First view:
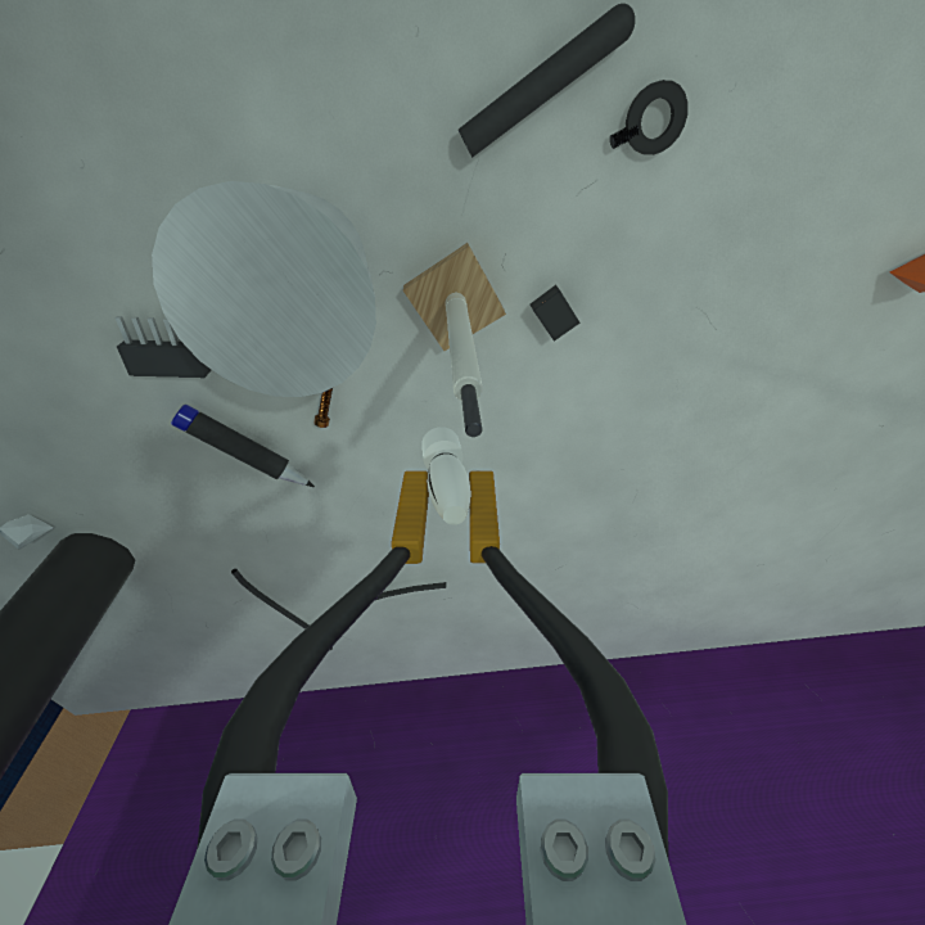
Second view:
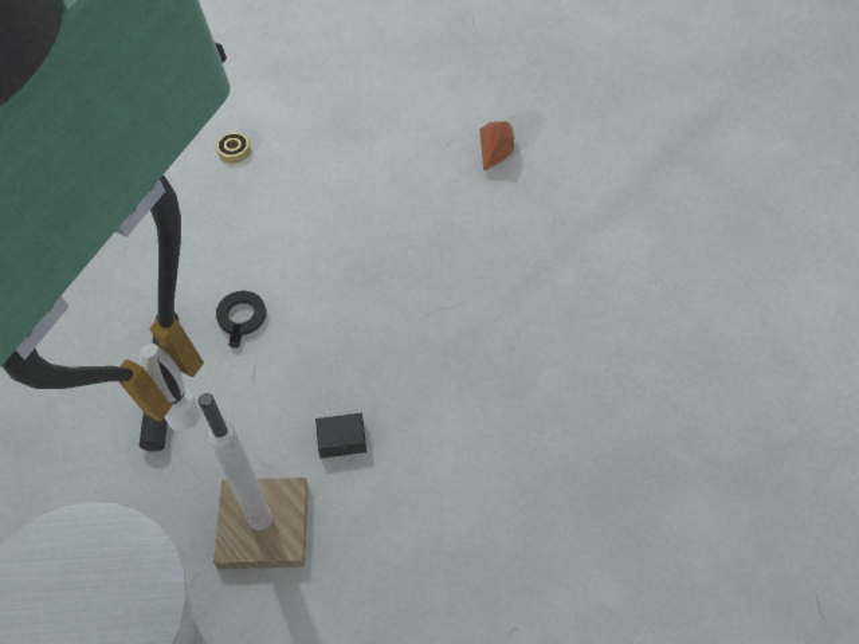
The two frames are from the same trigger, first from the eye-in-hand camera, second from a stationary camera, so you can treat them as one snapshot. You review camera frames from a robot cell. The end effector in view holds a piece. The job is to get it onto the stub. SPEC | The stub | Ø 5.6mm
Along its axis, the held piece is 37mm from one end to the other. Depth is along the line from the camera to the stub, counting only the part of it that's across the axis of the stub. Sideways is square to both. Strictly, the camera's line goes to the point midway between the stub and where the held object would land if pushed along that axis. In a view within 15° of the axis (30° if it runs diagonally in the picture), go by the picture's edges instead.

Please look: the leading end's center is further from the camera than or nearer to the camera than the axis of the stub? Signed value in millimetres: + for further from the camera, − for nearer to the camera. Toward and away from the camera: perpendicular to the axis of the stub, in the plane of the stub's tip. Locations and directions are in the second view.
-6
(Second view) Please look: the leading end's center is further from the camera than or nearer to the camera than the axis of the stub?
Nearer
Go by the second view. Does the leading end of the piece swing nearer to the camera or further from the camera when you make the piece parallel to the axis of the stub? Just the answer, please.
Further
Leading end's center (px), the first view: (440, 443)
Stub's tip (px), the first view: (473, 430)
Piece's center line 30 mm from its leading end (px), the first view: (451, 498)
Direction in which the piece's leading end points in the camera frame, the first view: [-0.13, -0.49, 0.86]
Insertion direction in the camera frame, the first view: [-0.06, -0.62, 0.78]
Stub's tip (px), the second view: (205, 399)
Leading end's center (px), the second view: (184, 417)
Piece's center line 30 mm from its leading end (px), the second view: (156, 364)
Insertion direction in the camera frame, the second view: [0.01, 0.53, 0.85]
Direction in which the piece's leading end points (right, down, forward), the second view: [0.10, 0.63, 0.77]
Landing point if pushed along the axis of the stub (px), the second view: (188, 424)
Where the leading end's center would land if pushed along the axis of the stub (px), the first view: (440, 433)
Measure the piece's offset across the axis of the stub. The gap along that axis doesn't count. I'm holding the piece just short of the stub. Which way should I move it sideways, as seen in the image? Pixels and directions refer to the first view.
Right.
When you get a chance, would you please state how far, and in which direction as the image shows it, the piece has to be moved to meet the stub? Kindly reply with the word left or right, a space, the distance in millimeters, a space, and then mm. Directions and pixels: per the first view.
right 11 mm
